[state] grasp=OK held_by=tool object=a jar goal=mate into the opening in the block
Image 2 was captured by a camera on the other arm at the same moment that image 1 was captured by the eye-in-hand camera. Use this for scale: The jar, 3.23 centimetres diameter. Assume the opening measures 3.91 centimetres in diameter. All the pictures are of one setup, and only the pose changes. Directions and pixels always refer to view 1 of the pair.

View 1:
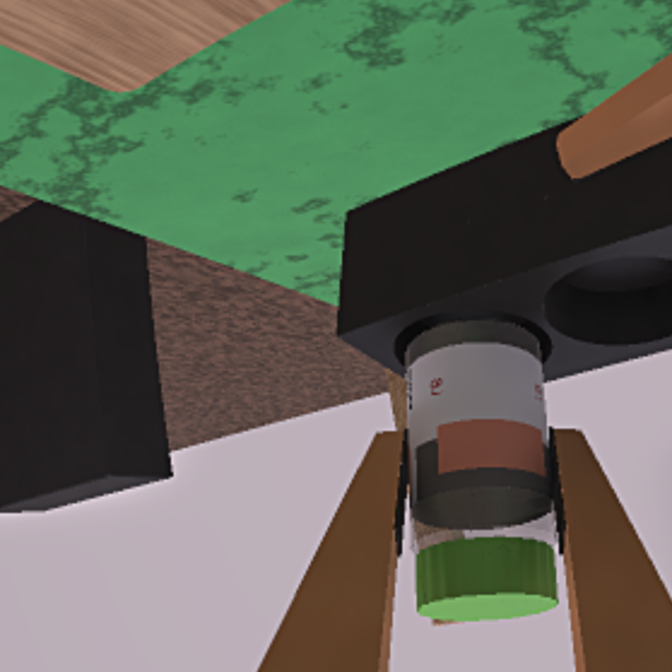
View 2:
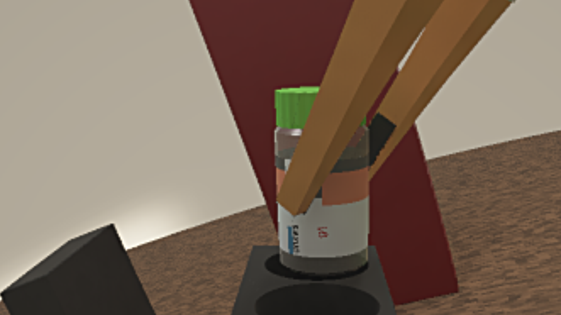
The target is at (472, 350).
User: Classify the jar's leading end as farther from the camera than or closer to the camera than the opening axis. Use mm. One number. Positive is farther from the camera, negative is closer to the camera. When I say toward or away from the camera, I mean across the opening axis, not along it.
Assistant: -3.2
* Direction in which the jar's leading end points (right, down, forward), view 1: [-0.05, -0.93, 0.37]

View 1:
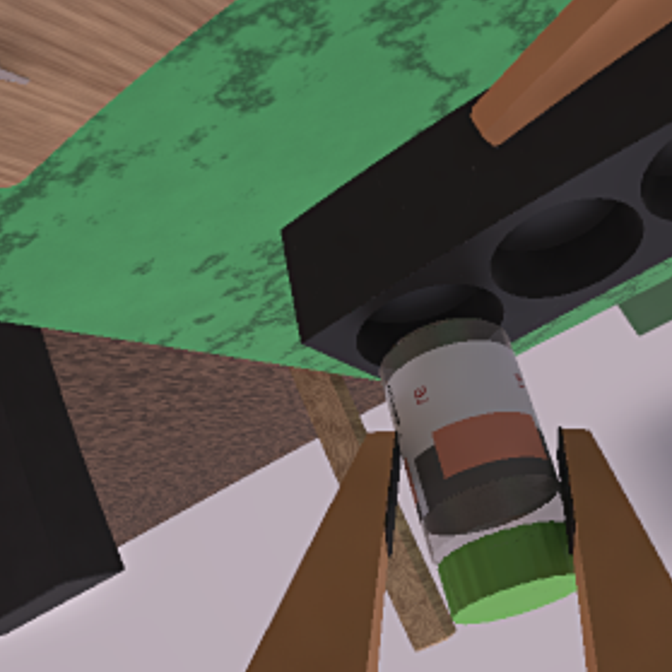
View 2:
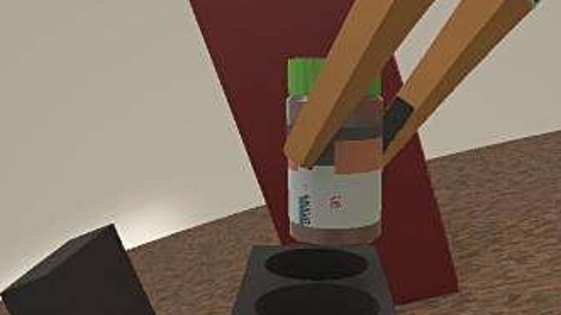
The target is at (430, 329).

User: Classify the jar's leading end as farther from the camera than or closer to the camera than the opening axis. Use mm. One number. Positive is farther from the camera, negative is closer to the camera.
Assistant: -8.0
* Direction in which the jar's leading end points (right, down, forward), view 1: [-0.28, -0.88, 0.38]

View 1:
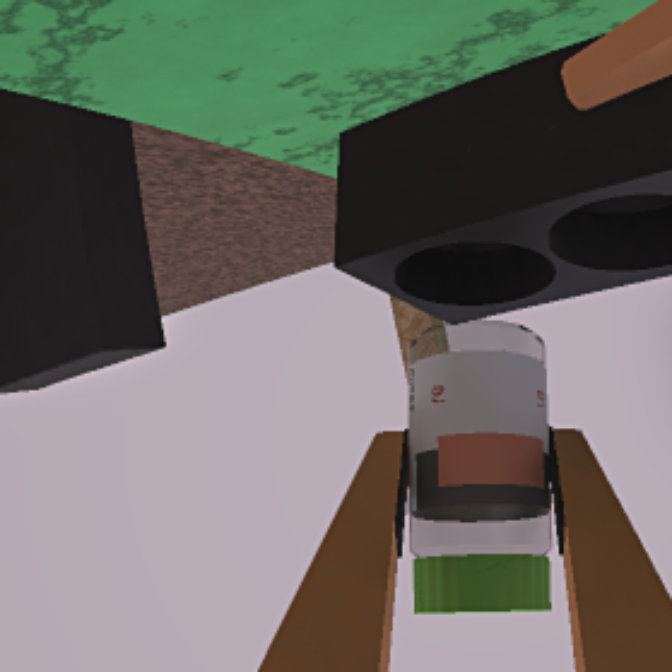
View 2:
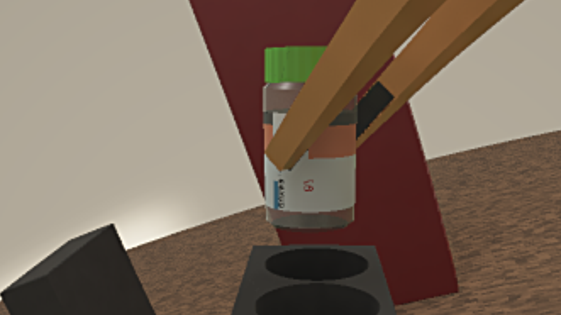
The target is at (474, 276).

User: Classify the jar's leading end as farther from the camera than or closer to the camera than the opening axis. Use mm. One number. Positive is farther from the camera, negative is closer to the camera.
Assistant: 2.8
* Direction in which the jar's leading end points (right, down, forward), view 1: [-0.02, -0.98, 0.21]

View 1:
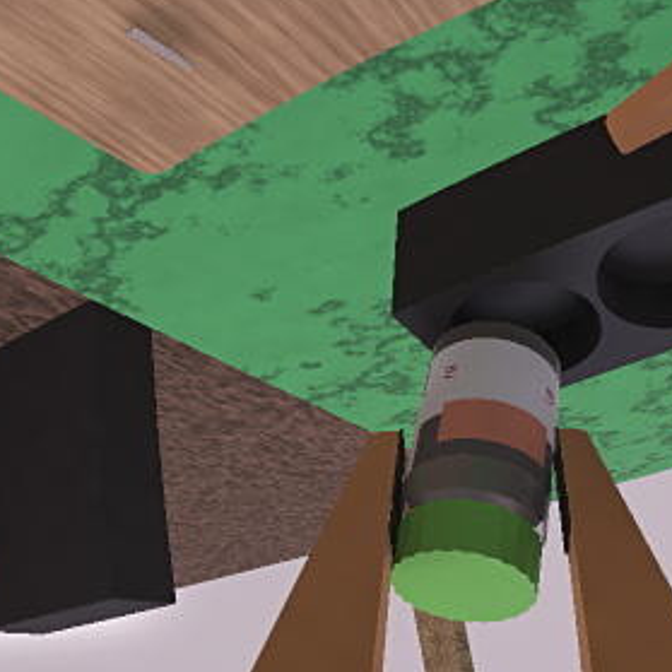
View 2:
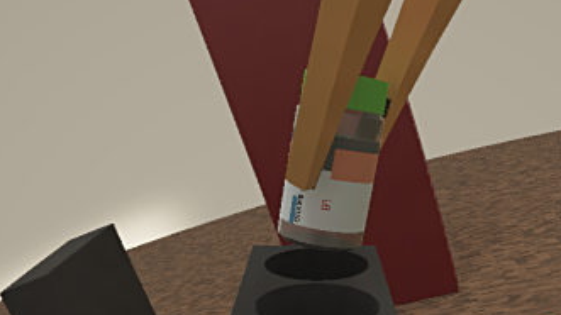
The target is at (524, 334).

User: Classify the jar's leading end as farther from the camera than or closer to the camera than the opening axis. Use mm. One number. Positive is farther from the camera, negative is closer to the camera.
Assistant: 3.0
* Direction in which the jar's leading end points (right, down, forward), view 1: [0.12, -0.78, 0.61]

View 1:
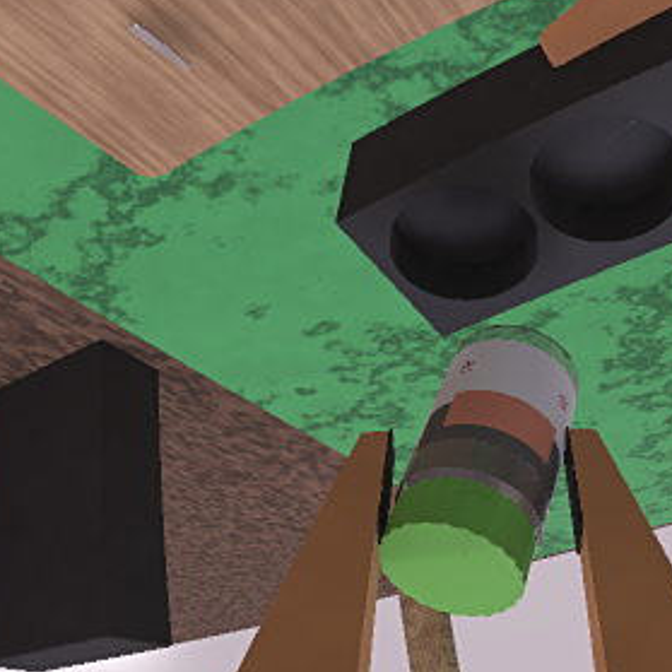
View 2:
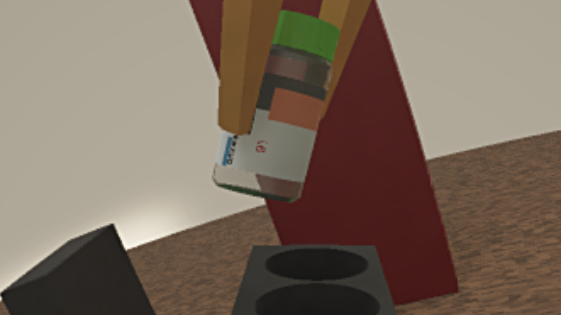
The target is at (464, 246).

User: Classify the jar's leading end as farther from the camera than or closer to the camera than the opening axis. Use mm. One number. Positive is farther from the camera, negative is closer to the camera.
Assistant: 17.8
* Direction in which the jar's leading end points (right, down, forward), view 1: [0.24, -0.69, 0.69]
